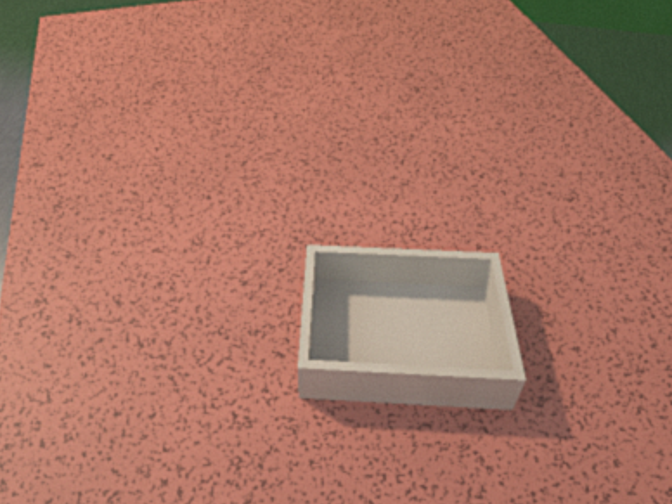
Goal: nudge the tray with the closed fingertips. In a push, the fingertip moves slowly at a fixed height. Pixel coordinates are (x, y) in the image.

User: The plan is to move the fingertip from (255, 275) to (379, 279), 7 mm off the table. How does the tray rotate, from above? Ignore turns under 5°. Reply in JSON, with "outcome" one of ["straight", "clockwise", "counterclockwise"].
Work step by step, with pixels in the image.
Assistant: In the image, it goes mostly right.
The center of mass is at (402, 326).
The push's line passes above the center of mass.
Pushing right, above the center of mass, turns it clockwise.
Answer: {"outcome": "clockwise"}
